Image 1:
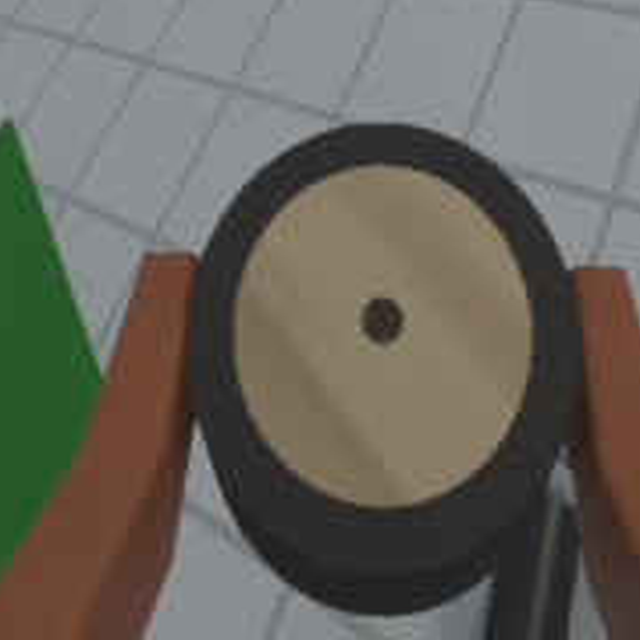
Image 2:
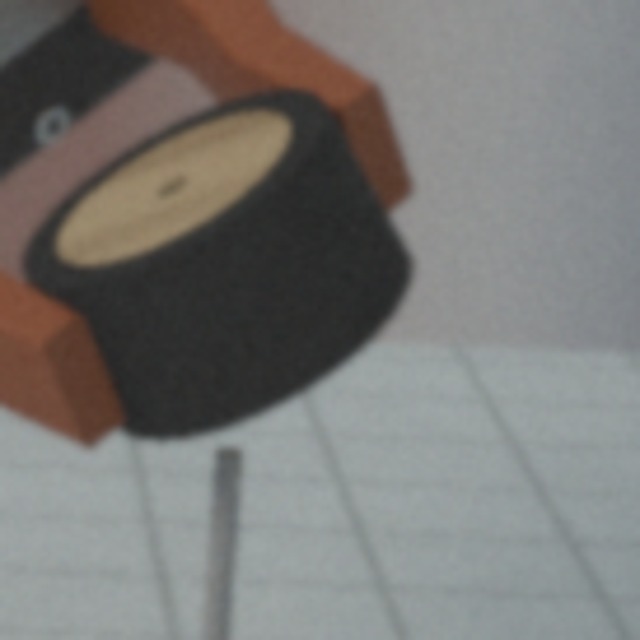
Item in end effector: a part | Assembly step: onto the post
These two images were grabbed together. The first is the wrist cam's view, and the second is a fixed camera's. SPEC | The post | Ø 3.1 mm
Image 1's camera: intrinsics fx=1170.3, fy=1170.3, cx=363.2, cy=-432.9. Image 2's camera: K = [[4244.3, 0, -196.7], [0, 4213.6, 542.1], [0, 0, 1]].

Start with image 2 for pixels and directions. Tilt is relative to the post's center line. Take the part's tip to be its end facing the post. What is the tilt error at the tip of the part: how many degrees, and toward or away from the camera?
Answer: 13.9° away from the camera
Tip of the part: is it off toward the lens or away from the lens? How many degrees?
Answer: Away from the lens, 13.9°
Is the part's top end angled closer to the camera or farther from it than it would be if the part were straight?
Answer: It's angled closer to the camera.
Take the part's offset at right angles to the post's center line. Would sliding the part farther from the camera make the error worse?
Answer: Yes
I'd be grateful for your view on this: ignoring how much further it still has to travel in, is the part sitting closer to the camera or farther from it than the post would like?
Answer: farther
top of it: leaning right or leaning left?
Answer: left
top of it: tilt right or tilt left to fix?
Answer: right
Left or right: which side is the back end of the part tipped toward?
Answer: Left
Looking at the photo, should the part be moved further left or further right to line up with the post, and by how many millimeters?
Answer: Further left, 3 mm
